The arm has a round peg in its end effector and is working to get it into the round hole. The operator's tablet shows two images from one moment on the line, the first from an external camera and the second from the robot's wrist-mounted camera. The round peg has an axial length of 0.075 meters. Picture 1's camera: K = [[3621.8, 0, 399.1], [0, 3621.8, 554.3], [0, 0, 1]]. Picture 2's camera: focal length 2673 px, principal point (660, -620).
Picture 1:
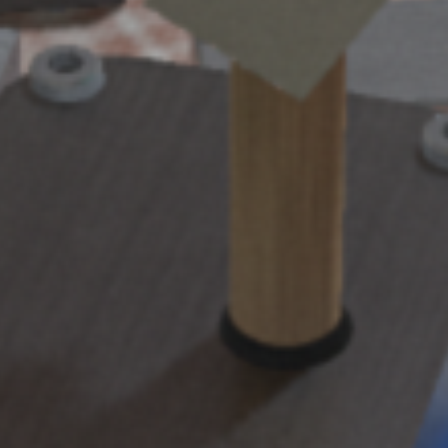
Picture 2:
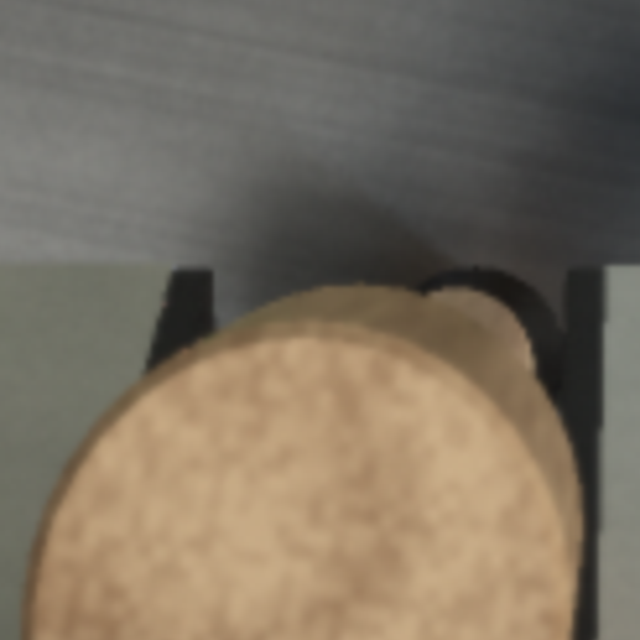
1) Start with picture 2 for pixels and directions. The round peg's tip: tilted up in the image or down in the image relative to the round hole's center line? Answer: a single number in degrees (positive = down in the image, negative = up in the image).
0
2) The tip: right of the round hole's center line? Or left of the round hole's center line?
Left
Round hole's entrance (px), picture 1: (285, 327)
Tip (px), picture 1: (285, 320)
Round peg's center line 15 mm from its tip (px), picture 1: (286, 173)
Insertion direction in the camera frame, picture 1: [-0.03, 0.73, 0.68]
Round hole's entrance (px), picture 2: (473, 366)
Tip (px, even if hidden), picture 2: (456, 369)
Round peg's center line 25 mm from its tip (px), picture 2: (422, 420)
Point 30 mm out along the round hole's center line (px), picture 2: (435, 429)
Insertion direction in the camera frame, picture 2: [-0.01, 0.26, 0.97]
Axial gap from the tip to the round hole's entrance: 0.1 cm
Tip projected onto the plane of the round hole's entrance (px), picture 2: (457, 366)
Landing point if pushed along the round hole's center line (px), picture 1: (284, 334)
